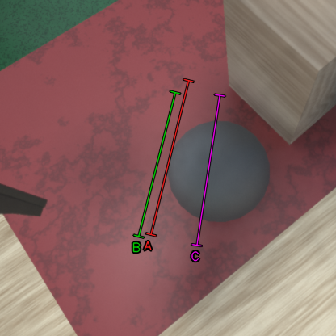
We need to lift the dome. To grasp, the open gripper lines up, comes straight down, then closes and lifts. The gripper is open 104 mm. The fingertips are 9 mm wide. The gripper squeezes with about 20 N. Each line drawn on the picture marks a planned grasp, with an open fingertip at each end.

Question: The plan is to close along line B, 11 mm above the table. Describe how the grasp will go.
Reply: The fingers miss it, and close on air.
